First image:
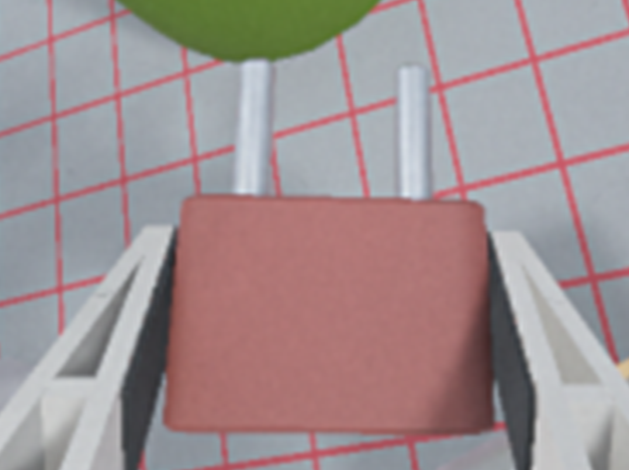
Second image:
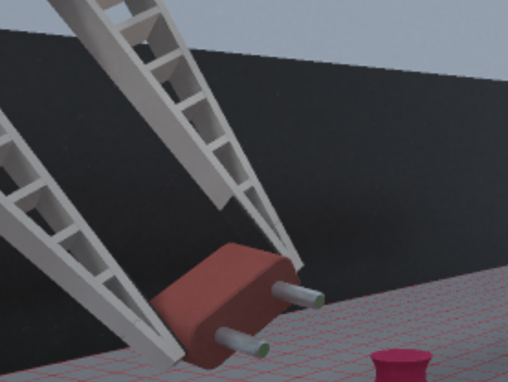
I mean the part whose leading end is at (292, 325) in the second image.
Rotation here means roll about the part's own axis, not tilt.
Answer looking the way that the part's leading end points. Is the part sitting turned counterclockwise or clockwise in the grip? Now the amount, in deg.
3° clockwise

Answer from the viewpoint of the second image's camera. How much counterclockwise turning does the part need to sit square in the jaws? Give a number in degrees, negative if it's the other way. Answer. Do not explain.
-3
